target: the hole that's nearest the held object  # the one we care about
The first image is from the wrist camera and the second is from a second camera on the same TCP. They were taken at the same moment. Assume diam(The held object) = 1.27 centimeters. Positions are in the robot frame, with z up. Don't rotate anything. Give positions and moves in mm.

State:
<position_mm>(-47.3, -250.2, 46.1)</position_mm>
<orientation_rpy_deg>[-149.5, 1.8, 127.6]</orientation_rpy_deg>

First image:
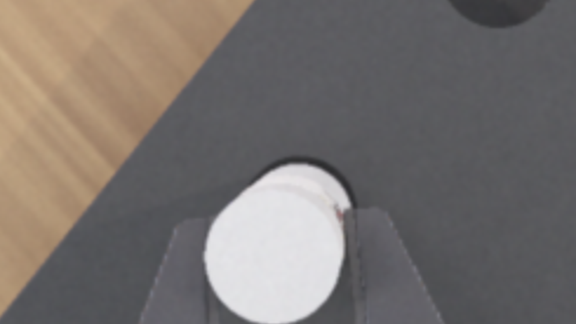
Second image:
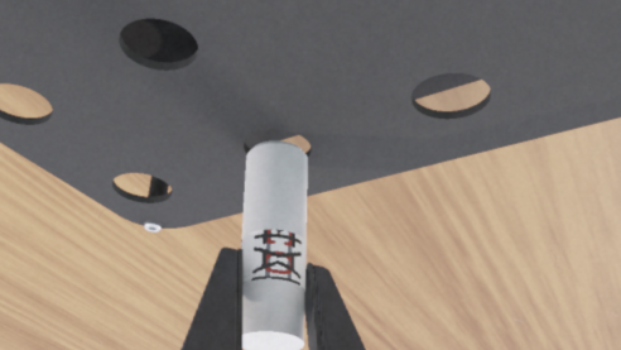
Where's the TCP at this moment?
(-47.3, -250.2, 46.1)
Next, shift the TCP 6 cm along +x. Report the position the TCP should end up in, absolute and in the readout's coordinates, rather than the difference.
(12.7, -250.2, 46.1)
